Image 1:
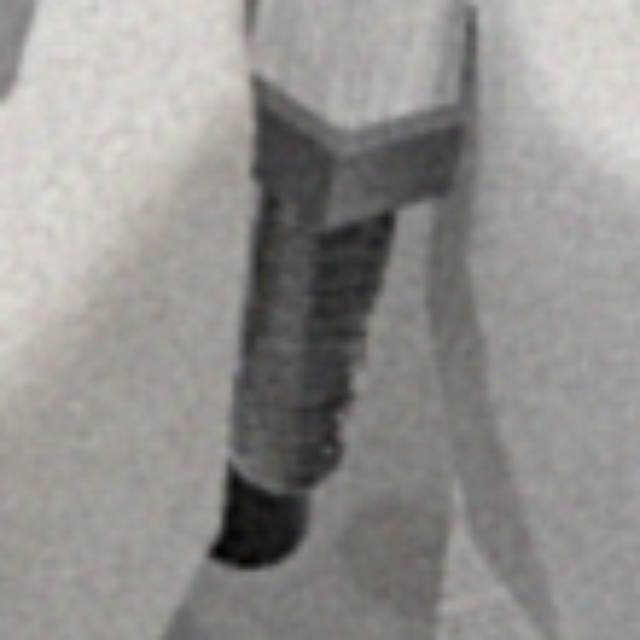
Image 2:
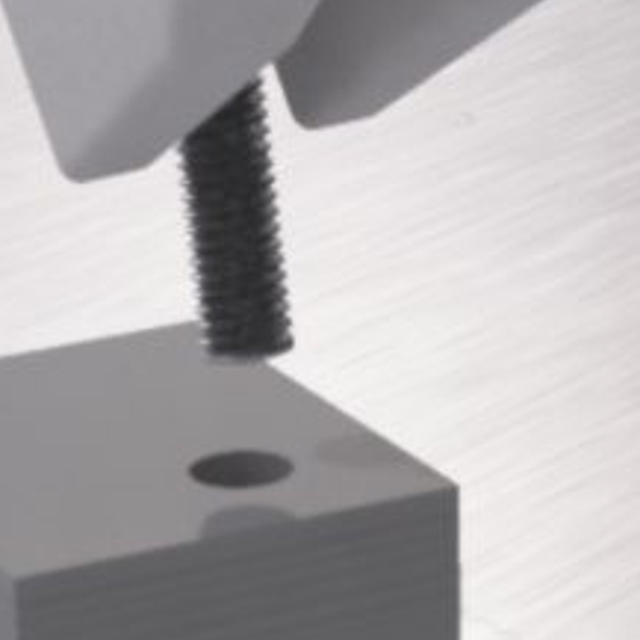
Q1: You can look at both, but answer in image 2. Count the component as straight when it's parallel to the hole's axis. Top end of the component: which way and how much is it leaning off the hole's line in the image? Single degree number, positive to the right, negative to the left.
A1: -5°

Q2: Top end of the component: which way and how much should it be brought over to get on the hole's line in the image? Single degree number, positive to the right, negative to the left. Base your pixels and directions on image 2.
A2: 5°

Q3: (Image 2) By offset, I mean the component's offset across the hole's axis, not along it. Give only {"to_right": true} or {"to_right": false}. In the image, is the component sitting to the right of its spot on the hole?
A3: {"to_right": true}

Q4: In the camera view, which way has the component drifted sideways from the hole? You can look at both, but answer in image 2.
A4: To the right

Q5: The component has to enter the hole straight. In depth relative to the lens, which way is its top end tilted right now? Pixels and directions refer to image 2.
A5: Away from the lens

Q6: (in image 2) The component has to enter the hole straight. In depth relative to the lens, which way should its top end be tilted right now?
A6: Toward the lens

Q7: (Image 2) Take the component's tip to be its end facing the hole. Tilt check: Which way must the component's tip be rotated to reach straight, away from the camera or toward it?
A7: The tip must be rotated 7° away from the camera.

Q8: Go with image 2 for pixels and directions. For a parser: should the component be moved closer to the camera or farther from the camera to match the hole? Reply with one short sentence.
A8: It should be moved closer to the camera.

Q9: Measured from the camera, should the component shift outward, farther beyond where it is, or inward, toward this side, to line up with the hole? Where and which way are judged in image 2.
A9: Inward

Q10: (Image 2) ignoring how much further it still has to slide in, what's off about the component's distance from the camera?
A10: it's too far
